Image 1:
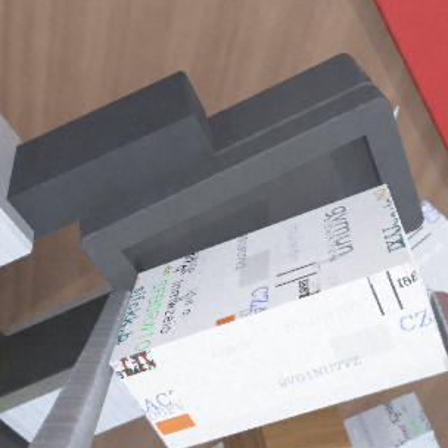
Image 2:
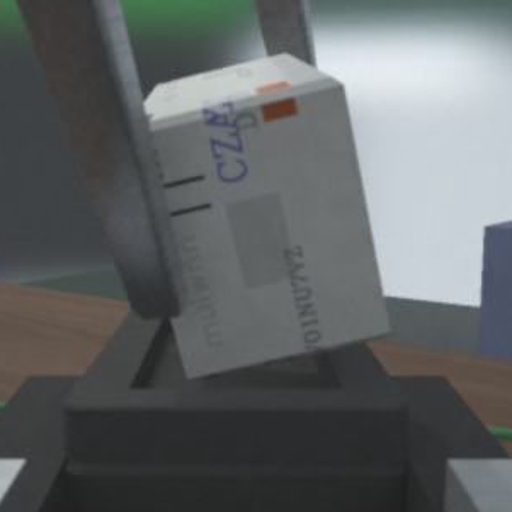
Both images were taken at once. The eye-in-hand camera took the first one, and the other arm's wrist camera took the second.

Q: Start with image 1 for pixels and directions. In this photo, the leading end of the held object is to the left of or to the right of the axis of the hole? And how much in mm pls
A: 0.2 mm right
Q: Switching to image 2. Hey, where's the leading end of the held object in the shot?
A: (272, 286)
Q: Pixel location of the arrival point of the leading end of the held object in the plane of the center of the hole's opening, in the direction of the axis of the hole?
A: (272, 337)
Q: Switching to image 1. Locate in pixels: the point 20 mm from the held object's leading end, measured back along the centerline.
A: (279, 331)
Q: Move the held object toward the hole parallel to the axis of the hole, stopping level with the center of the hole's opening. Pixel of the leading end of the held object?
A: (270, 250)
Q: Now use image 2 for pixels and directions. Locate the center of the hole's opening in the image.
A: (236, 336)
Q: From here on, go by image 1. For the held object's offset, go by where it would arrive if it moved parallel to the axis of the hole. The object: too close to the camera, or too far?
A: Too far
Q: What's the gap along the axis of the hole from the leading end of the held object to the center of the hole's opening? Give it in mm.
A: 7.8 mm
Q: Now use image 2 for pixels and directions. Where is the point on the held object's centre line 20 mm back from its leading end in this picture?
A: (241, 155)
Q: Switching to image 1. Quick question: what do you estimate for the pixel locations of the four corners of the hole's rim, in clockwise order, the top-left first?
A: (120, 250), (365, 134), (394, 218), (173, 320)
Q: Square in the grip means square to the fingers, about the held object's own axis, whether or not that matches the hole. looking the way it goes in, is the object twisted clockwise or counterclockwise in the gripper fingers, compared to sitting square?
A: counterclockwise
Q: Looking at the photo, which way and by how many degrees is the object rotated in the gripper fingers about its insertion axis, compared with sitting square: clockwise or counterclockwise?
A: counterclockwise, 23°
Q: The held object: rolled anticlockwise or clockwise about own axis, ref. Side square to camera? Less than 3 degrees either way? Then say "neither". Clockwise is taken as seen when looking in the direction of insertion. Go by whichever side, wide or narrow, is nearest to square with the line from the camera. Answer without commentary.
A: Anticlockwise
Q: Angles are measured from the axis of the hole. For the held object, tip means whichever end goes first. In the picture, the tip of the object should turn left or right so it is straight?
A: left
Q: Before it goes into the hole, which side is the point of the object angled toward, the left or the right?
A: It's angled toward the right.
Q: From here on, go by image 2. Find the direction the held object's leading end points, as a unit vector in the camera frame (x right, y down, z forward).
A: [0.23, 0.92, 0.32]
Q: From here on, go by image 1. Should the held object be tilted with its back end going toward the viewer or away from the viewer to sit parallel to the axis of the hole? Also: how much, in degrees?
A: 13 degrees away
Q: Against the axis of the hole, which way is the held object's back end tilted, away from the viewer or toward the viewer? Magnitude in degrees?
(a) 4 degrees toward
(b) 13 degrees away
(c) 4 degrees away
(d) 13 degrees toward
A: d
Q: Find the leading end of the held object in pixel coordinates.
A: (279, 273)
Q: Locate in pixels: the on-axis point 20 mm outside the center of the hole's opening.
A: (287, 295)
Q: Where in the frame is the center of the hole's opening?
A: (263, 233)
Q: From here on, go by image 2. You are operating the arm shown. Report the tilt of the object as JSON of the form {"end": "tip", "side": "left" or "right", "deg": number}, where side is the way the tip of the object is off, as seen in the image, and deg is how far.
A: {"end": "tip", "side": "right", "deg": 13}
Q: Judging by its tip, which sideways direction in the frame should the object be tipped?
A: Left
